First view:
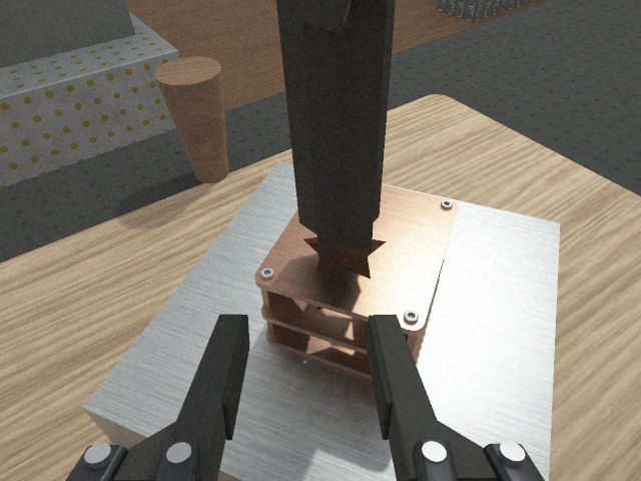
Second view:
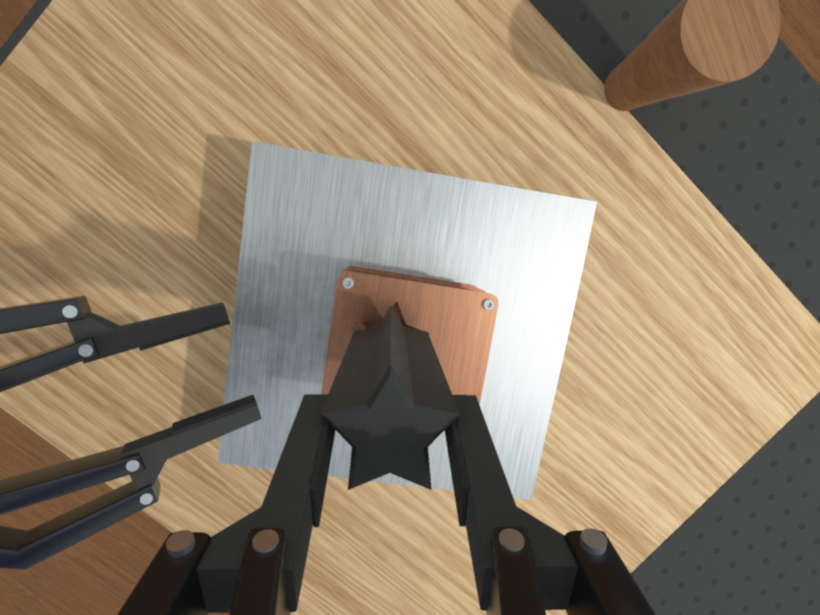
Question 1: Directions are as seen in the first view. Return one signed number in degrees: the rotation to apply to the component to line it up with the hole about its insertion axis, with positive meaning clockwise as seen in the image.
8
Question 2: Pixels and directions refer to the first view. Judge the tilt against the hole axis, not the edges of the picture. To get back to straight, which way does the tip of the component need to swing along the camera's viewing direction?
Toward the camera
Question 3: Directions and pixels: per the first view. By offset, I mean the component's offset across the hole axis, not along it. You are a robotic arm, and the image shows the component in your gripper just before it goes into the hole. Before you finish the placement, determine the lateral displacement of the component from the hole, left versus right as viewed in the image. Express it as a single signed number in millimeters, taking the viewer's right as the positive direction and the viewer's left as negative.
-1 mm
